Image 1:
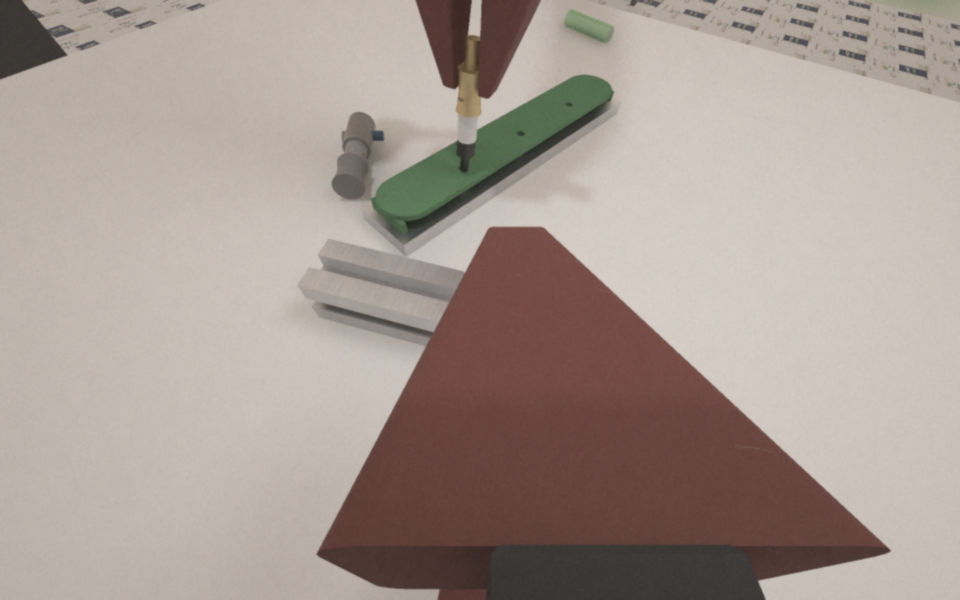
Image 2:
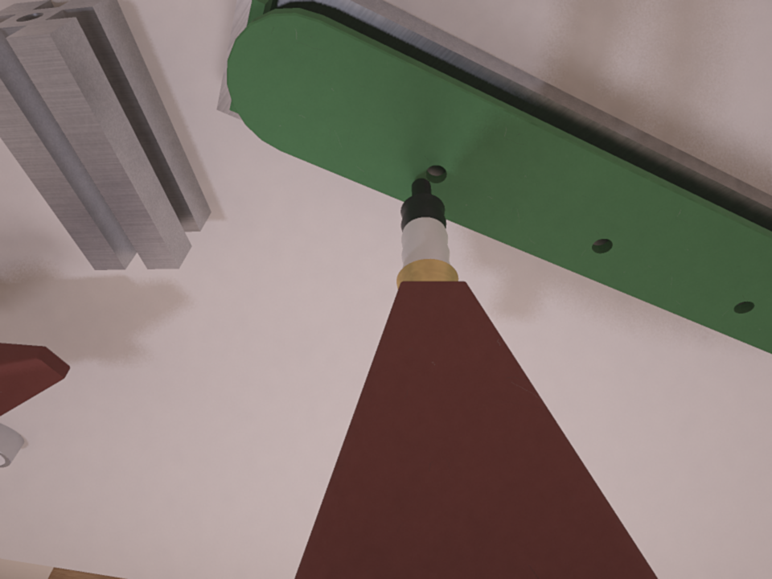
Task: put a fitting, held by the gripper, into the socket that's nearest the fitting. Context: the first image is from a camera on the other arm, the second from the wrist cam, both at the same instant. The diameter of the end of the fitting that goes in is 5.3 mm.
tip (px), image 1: (464, 170)
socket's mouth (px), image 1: (463, 168)
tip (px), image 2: (420, 184)
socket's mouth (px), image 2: (436, 174)
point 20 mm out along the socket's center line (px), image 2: (433, 219)
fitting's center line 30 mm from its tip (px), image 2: (426, 261)
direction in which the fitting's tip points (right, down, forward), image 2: [0.00, -0.73, 0.68]
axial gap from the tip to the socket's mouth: 2 mm
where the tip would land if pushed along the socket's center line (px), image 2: (421, 180)
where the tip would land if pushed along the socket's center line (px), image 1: (464, 172)
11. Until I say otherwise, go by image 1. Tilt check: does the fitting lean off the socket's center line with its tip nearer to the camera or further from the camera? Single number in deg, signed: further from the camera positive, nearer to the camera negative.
-4
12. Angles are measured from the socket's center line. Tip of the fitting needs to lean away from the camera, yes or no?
Yes
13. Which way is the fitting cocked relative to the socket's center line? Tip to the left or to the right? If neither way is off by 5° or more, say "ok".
ok
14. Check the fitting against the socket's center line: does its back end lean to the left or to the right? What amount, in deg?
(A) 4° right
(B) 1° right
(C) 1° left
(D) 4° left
A
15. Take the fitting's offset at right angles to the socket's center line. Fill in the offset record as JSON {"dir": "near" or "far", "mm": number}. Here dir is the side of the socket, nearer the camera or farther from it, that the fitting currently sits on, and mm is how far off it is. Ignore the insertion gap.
{"dir": "near", "mm": 5}
